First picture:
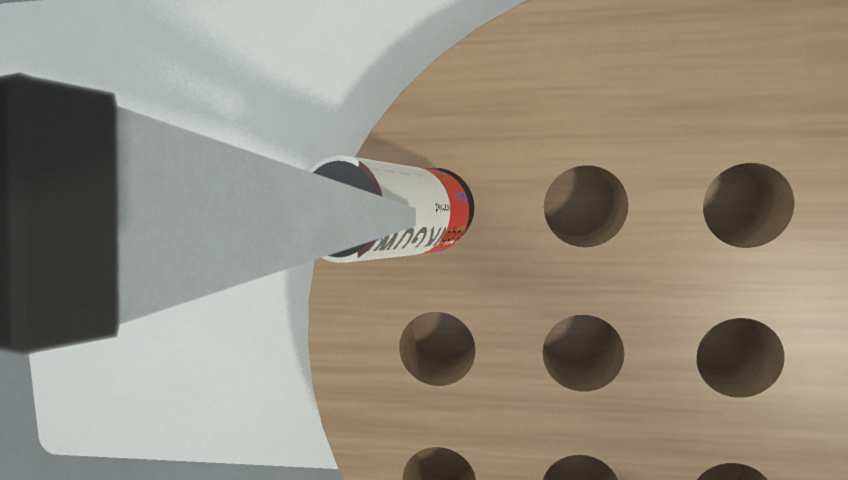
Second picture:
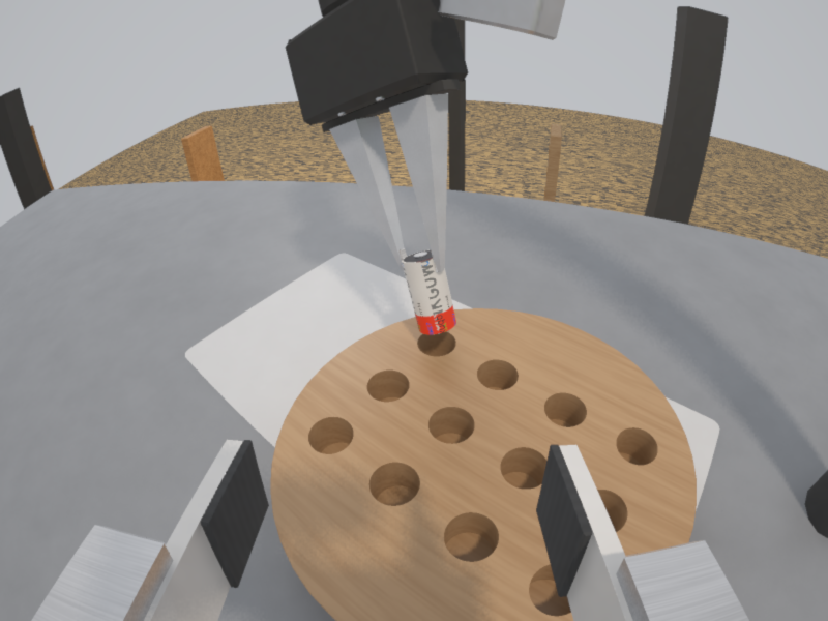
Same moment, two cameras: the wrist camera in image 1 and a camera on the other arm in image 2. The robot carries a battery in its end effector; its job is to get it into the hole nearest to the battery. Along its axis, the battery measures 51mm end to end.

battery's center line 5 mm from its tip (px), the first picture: [424, 211]
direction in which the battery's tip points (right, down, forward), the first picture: [0.47, -0.02, 0.88]
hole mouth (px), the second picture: [436, 342]
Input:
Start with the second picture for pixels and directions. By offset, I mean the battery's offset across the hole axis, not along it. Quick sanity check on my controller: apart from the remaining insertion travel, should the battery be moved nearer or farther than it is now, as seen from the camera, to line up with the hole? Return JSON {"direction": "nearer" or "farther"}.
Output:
{"direction": "farther"}
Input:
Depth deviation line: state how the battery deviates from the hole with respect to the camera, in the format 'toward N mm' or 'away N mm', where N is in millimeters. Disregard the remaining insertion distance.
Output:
toward 0.6 mm
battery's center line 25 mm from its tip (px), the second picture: [429, 292]
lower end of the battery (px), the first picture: [431, 211]
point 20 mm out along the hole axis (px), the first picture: [426, 213]
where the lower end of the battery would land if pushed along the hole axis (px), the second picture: [438, 343]
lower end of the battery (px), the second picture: [437, 326]
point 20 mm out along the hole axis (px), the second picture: [436, 320]
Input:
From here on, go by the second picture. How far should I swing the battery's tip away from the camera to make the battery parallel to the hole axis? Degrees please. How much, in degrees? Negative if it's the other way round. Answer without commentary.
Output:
17
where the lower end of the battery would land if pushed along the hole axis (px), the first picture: [437, 207]
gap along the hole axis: 1.58 cm
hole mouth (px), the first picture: [434, 207]
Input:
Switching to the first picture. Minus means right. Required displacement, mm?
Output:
1.1 mm
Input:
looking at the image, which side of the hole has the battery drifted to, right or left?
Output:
right
